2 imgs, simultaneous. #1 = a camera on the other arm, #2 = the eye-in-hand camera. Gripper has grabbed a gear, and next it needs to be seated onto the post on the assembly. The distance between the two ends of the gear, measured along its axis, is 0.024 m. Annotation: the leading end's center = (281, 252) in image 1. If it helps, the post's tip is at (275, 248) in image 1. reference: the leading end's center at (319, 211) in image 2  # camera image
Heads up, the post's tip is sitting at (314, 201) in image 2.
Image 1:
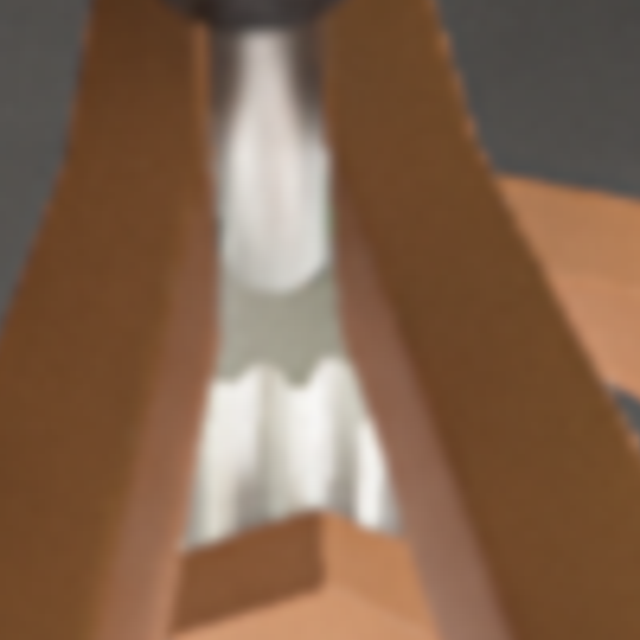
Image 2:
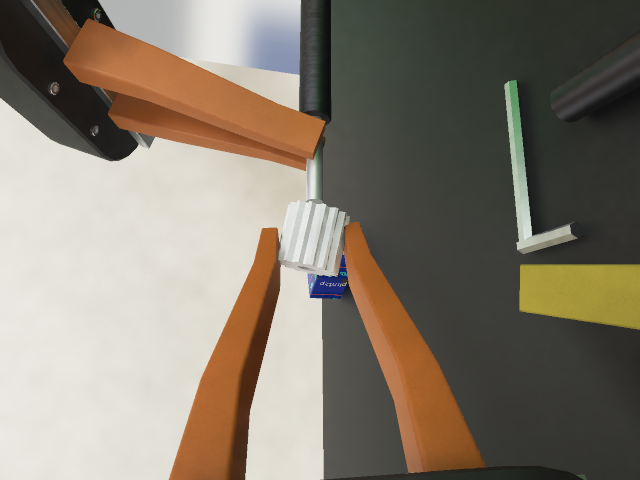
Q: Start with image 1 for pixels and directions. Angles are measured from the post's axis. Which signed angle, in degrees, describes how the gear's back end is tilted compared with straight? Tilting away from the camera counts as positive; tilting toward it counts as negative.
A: -12°

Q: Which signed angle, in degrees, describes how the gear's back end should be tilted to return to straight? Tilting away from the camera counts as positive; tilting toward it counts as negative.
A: +12°

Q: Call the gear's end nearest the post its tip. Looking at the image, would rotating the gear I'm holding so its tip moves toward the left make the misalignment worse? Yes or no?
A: No

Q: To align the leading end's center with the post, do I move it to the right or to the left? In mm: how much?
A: left, 0.5 mm

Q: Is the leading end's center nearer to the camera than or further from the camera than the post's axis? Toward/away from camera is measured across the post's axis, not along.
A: further

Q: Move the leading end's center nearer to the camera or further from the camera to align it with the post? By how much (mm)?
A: nearer, 2.1 mm
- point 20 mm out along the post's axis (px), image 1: (283, 374)
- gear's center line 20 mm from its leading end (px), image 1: (278, 422)
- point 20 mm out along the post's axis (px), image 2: (314, 248)
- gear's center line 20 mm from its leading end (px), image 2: (308, 259)
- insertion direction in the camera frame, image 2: [0.00, -0.96, 0.26]
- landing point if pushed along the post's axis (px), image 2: (319, 201)
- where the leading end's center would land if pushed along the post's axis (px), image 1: (279, 221)

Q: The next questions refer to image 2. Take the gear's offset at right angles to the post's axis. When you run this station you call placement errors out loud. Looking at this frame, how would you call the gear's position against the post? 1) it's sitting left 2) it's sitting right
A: 2

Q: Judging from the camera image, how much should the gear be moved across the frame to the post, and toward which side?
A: 2.1 mm toward the left
